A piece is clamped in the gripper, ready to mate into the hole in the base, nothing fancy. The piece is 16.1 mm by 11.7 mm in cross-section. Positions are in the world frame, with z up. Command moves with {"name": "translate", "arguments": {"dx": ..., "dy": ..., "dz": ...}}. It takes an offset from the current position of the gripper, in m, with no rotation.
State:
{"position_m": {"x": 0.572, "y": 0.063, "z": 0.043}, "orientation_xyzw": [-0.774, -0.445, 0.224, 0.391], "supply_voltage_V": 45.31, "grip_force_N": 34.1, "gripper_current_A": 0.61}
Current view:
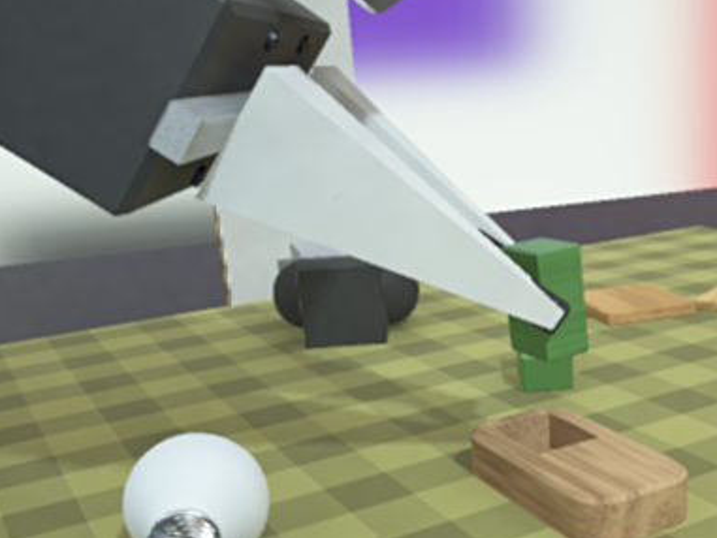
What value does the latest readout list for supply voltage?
45.31 V
